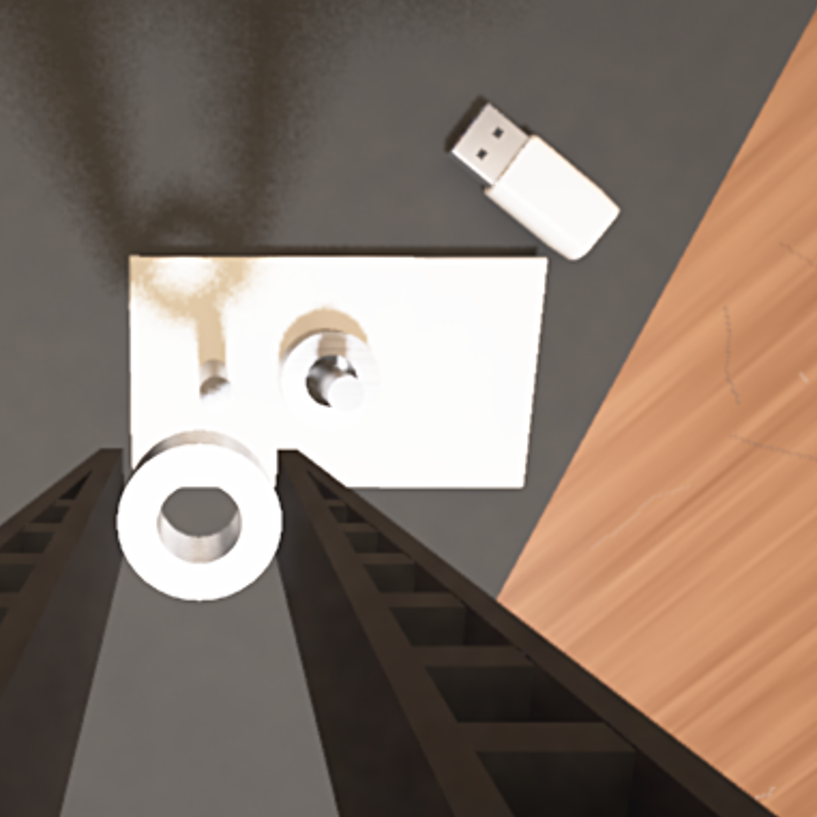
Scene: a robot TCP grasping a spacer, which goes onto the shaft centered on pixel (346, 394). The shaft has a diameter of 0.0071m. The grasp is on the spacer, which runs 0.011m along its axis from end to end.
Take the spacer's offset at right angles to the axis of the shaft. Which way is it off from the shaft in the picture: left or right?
Left

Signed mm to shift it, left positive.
-28.8 mm

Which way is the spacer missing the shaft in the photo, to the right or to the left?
It's missing it to the left.

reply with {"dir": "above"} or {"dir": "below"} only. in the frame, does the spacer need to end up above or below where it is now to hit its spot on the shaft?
{"dir": "above"}

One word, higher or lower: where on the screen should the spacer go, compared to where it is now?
higher

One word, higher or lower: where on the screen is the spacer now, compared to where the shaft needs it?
lower
